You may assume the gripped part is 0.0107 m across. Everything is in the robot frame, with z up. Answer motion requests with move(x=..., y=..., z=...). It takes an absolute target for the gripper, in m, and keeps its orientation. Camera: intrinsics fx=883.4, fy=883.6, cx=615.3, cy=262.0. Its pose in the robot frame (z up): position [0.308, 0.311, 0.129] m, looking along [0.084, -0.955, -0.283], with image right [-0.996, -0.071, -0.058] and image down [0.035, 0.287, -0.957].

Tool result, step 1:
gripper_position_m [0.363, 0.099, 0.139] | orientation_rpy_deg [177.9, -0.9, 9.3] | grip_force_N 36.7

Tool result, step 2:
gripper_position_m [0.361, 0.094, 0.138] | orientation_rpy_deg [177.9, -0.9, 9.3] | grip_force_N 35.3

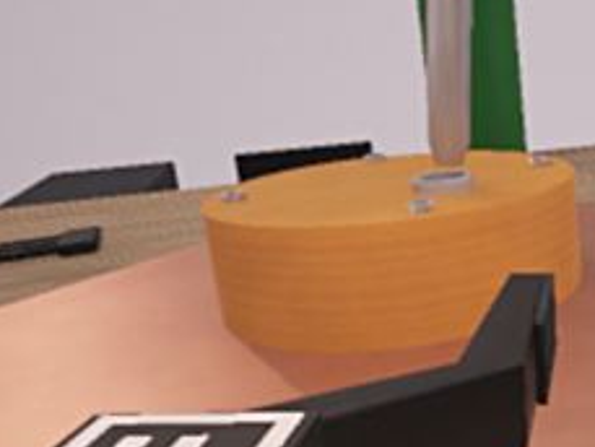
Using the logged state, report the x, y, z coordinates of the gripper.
[0.361, 0.094, 0.138]
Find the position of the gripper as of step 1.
[0.363, 0.099, 0.139]
